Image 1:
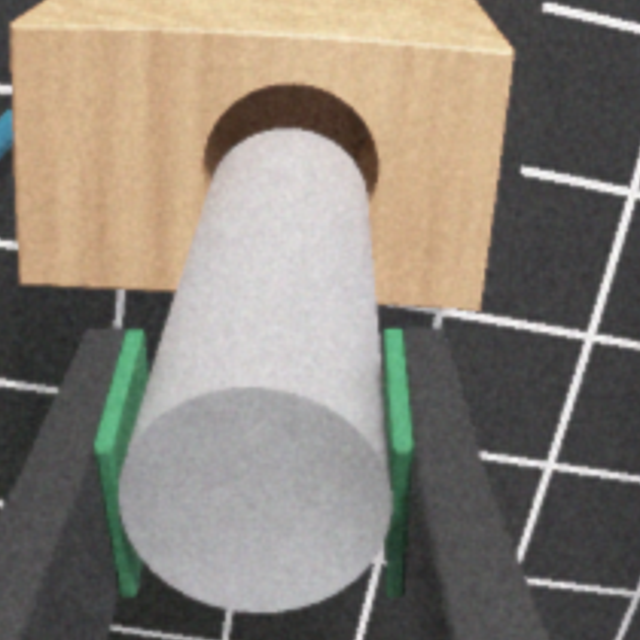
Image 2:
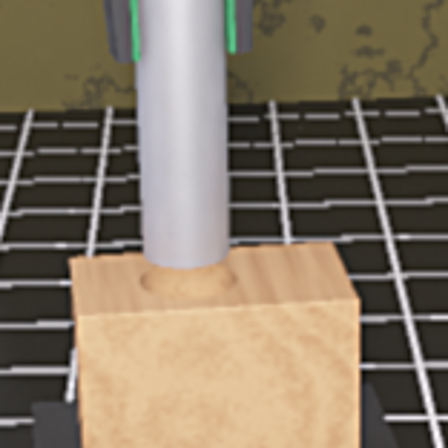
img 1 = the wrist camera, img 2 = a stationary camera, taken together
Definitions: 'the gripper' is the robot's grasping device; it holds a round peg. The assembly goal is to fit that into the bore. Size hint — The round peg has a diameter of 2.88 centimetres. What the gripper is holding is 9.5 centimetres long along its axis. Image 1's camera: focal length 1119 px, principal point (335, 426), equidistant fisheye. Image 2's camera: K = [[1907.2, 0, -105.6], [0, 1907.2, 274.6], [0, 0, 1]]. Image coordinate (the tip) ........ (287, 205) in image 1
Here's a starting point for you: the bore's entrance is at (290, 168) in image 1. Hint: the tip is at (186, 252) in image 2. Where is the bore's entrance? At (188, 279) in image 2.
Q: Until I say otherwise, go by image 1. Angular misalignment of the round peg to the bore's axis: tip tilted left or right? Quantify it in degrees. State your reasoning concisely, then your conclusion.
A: Tip at (287, 205)
50 mm back along its center line: (274, 324)
If it were straight, that would be at (273, 324)
The difference has a component of 0.2 px right
At about 7.17 px/mm, that's 0.2 / 7.17 = 0.0 mm
Its rear end leans asin(0.0 / 50) = 0° that way
Answer: 0°
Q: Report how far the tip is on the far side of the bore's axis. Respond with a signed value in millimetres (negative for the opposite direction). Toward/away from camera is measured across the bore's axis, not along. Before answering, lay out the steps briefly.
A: Image 1: tip at (287, 205), bore at (290, 168)
Image 2: tip at (186, 252), bore at (188, 279)
Let g be the gap along the axis, d the offset away from image 1's camera, and s the offset to the right in image 1
s ≈ 0.3 mm
In image 1 it looks 6.8 mm out along the axis: 0.3 g + 0.95 d = 6.8
In image 2 it looks 9.5 mm out along the axis: 0.92 g + 0.39 d - 0.01 s = 9.5
Solving: g = 8.4 mm, d = 4.5 mm
Answer: 4.5
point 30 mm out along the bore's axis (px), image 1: (283, 223)
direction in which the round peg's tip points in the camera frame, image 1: [0.00, -0.51, 0.86]
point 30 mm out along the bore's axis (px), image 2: (185, 197)
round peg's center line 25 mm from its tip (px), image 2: (184, 182)
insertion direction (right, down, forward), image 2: [0.09, 0.92, 0.38]
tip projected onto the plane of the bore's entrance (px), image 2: (186, 274)
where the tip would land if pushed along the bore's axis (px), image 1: (289, 190)
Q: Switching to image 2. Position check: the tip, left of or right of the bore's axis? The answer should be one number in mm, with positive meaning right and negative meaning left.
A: -0.4
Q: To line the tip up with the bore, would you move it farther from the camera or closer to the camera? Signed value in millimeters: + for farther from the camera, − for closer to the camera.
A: -4.4
